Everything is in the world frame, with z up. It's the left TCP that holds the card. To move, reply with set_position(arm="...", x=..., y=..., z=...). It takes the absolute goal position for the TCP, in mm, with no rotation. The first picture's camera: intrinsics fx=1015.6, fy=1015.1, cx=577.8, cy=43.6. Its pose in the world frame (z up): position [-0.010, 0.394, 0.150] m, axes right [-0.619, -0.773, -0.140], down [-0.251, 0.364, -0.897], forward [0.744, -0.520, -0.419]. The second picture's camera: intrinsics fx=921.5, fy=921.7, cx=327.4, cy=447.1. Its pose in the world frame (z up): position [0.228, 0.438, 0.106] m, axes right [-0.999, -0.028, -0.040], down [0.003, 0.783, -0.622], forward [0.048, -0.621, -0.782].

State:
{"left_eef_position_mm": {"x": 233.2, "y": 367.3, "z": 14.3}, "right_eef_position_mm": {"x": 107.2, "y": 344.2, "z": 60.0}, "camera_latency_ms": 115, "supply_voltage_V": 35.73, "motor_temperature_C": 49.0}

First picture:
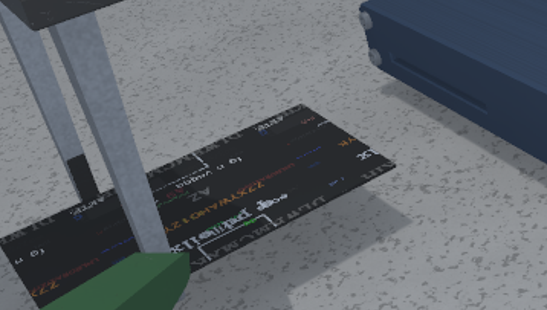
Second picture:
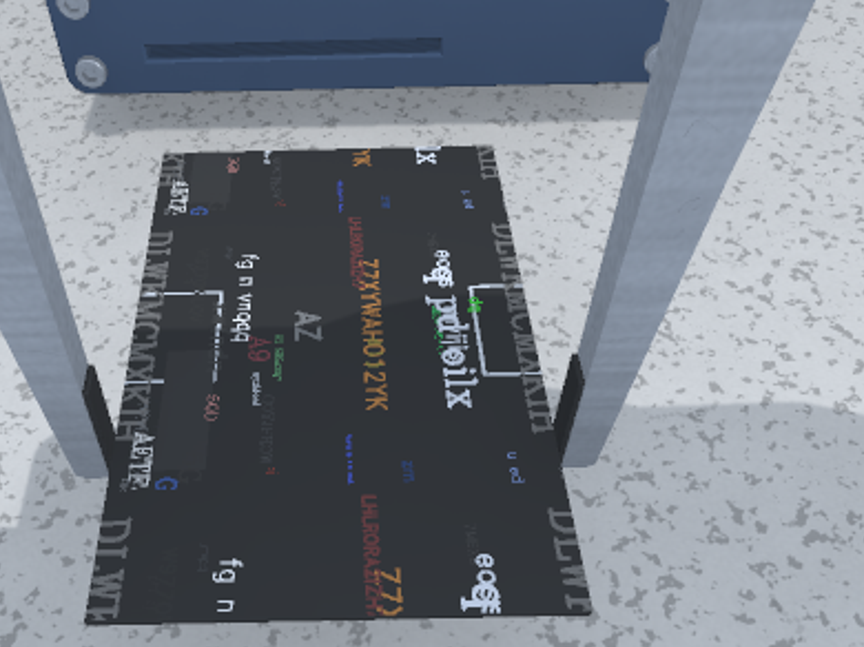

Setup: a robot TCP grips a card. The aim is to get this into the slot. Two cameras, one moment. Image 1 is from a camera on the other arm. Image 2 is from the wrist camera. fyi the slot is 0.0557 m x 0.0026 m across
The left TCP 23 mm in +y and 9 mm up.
set_position(arm="left", x=233.2, y=390.3, z=23.3)
